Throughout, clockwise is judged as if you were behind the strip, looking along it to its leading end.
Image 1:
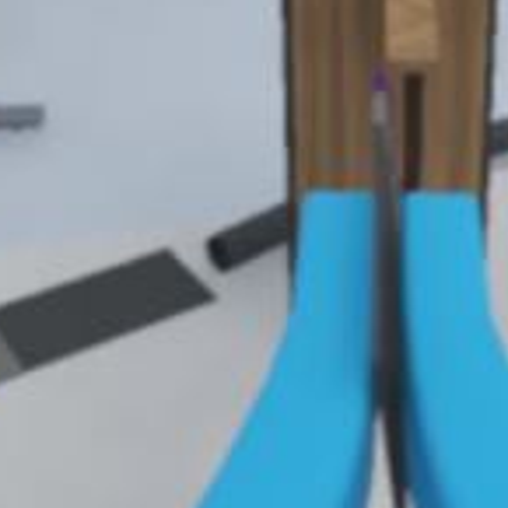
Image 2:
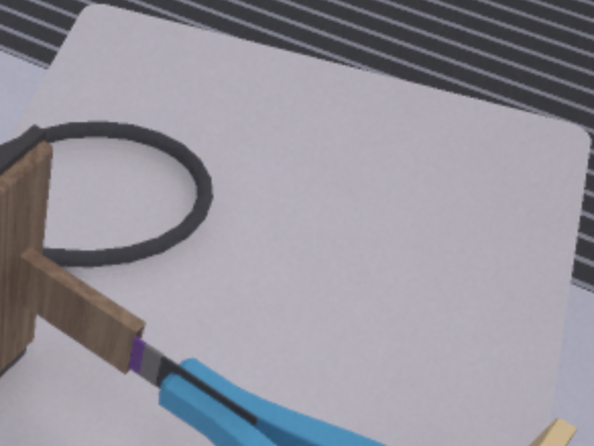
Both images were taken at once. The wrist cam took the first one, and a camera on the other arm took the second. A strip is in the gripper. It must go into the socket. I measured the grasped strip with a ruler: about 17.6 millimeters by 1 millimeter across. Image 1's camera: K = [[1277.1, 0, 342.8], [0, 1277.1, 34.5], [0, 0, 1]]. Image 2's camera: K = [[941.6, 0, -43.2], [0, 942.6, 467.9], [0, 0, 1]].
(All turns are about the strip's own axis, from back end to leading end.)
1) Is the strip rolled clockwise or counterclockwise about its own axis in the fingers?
counterclockwise

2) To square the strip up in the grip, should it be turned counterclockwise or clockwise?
clockwise
